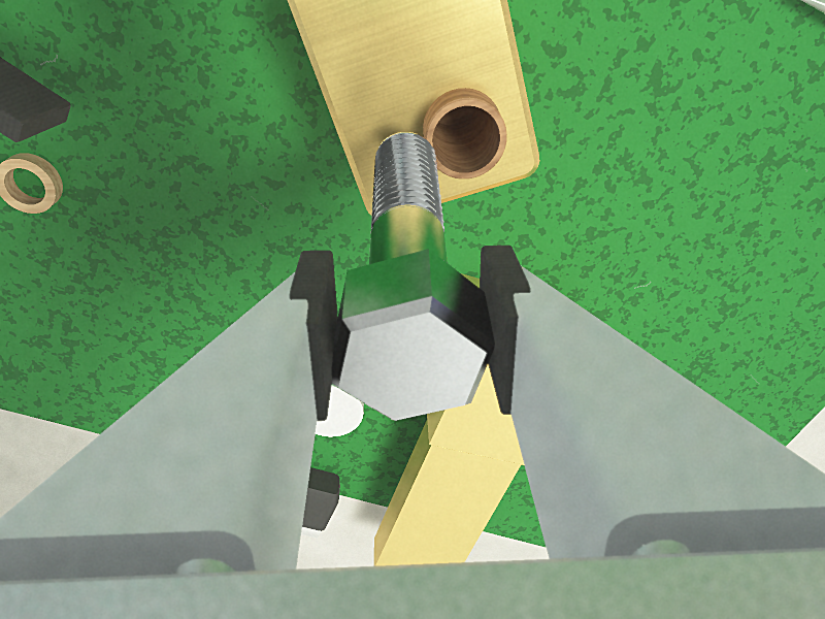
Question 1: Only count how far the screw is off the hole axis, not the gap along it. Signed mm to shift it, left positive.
-16.0 mm

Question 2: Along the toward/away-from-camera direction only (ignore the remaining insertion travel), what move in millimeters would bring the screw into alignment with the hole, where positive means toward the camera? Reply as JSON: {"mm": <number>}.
{"mm": 1.0}

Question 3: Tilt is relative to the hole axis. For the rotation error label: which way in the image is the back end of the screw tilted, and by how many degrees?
Left, 2°

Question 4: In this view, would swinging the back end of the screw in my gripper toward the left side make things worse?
Yes

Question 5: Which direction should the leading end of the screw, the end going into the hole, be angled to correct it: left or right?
left

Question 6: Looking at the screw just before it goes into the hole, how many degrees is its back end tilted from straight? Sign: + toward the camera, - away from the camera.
-7°
